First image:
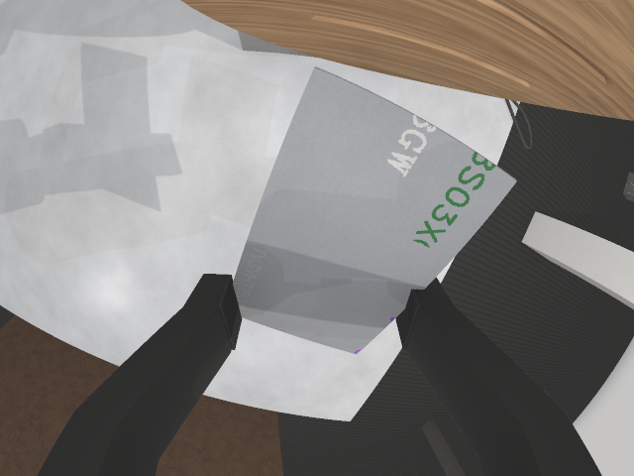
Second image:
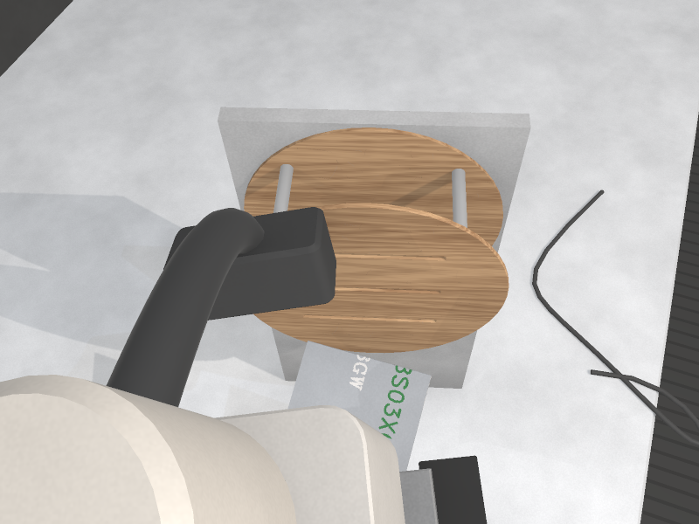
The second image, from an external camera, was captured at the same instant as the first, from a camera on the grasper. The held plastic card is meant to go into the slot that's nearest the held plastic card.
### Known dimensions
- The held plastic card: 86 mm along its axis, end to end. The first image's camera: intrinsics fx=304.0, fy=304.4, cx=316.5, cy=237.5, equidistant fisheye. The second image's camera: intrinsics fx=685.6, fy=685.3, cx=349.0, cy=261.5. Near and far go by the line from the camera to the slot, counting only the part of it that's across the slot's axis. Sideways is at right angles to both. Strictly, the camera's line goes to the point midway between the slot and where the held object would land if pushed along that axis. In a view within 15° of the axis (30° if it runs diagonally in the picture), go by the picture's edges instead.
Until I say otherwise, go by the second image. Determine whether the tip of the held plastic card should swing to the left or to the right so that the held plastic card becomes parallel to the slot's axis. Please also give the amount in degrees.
13 degrees left

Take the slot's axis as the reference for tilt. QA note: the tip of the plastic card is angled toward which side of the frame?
Right

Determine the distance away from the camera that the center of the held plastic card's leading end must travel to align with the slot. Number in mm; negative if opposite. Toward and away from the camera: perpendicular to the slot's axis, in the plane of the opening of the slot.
-3

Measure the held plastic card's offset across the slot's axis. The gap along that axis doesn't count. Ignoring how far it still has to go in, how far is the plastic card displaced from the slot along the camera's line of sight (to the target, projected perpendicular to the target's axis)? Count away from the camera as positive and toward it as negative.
+3 mm

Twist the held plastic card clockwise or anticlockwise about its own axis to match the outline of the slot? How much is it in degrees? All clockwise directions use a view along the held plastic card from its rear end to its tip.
10 degrees clockwise

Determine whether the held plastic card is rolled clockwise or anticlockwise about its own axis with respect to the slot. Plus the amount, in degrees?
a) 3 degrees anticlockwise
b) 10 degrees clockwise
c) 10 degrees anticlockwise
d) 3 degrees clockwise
c

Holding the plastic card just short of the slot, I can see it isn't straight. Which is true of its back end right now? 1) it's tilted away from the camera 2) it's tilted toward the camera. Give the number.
1

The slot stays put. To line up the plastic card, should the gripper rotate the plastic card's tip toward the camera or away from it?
Rotate the tip 25° away from the camera.
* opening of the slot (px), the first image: (445, 49)
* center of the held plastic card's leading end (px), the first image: (431, 124)
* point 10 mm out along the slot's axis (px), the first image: (441, 93)
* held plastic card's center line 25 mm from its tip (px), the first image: (376, 211)
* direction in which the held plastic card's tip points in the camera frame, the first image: [0.39, -0.70, -0.60]
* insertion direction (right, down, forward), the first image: [0.11, -0.95, -0.30]
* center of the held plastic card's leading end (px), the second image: (367, 357)
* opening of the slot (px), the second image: (369, 318)
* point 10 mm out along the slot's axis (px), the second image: (368, 339)
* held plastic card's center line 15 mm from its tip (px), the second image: (357, 393)
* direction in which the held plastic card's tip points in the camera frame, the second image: [0.27, -0.95, 0.14]
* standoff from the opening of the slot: 16 mm
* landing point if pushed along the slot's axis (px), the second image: (369, 322)
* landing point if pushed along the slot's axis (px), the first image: (438, 52)

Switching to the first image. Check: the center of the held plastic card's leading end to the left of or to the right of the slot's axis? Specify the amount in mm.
1 mm left
